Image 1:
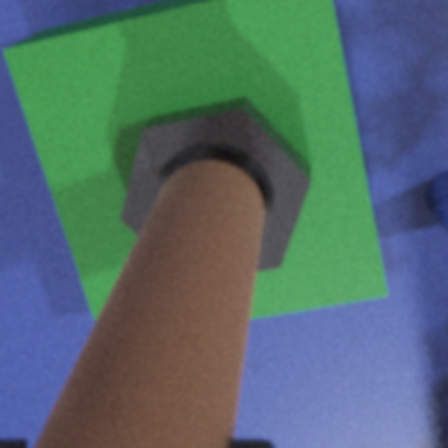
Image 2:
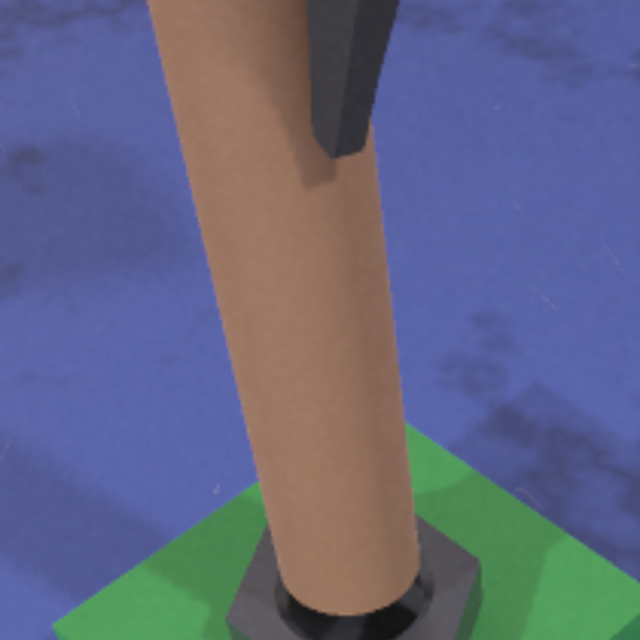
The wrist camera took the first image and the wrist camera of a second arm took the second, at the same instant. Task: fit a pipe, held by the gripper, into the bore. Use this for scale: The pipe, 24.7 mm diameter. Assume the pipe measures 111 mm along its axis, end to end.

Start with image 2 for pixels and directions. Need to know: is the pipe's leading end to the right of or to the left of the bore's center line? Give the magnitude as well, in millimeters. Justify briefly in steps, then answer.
Tip at (350,561), bore at (354,588)
Gap along the axis ≈ 7.2 mm
Pushed straight in, it lands at (354,588)
Its miss has a component of 0.0 px to the right
Scale that way ≈ 5.54 px/mm
Offset = 0.0 / 5.54 = 0.0 mm
=> 0.0 mm

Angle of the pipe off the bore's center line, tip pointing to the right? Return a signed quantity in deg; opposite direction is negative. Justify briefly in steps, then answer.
Tip at (350,561)
50 mm back along its center line: (310,330)
If it were straight, that would be at (308,330)
The difference has a component of 2.3 px to the right
At about 6.81 px/mm, that's 2.3 / 6.81 = 0.3 mm
Its rear end leans asin(0.3 / 50) = 0° that way
=> 0

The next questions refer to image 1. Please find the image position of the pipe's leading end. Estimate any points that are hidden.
(210,211)

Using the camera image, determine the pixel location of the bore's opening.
(213,200)

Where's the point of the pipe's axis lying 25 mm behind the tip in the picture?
(196,256)

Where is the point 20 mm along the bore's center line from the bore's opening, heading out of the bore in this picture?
(203,233)

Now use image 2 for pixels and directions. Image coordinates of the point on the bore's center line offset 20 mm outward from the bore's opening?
(340,510)

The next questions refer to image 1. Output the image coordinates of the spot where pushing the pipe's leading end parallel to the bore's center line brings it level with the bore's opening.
(213,200)
